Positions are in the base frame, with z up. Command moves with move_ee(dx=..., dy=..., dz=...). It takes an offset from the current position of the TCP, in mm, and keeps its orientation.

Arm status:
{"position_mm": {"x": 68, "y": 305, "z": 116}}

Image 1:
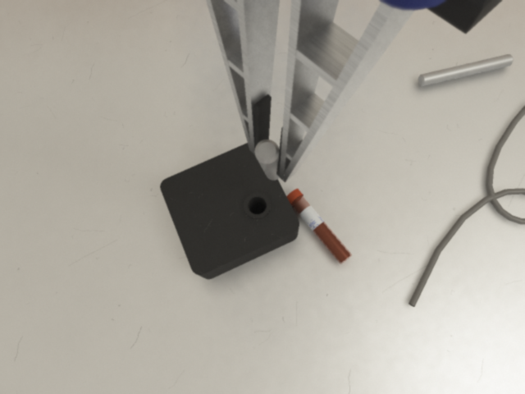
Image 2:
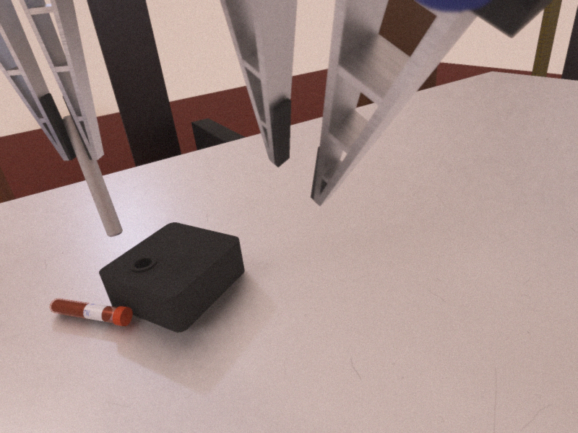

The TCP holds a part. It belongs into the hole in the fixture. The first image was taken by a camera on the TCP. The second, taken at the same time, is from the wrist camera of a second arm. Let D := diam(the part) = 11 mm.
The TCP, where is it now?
{"x": 68, "y": 305, "z": 116}
